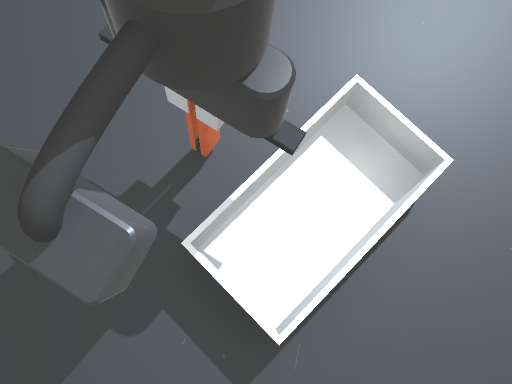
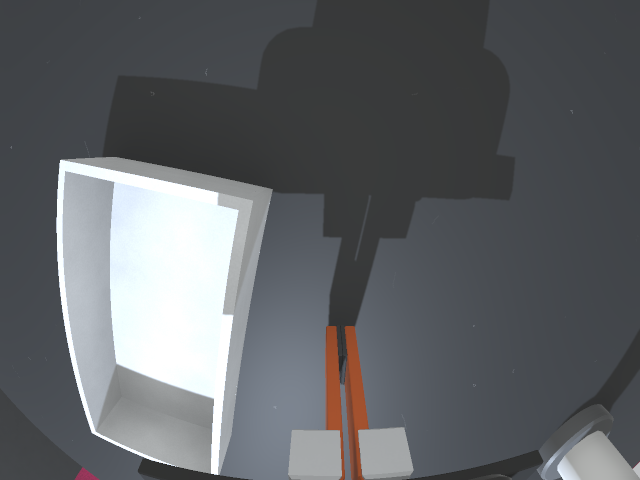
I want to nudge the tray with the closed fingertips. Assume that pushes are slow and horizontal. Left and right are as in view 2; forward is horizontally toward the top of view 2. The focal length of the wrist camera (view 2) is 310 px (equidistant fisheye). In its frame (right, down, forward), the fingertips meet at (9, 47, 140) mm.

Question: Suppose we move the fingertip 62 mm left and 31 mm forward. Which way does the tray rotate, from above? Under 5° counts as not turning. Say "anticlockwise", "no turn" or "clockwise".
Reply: anticlockwise

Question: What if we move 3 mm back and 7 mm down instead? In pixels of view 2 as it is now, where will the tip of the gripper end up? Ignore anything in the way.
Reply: (338, 336)
